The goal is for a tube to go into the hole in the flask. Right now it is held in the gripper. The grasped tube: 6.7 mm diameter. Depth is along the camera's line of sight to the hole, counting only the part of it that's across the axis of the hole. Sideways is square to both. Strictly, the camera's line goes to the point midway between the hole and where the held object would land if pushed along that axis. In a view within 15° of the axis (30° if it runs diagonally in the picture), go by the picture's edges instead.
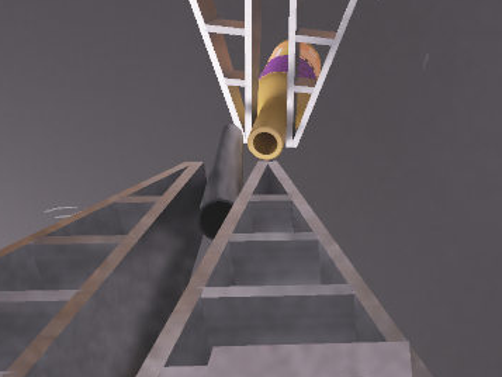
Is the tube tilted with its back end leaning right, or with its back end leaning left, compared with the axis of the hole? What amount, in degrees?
right, 3 deg
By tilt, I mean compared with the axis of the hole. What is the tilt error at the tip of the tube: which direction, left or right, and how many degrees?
Left, 3°
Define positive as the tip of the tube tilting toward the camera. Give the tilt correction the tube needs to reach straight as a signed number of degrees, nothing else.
17
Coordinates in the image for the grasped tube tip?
(231, 135)
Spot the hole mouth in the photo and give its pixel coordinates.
(265, 143)
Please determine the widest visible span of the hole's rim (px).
25 px
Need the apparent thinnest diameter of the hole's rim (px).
22 px
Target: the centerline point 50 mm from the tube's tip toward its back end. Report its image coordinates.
(228, 160)
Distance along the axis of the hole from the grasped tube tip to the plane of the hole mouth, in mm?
1.1 mm
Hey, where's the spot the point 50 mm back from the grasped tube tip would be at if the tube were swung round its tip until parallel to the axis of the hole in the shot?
(193, 208)
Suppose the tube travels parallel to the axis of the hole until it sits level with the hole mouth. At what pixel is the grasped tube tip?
(232, 134)
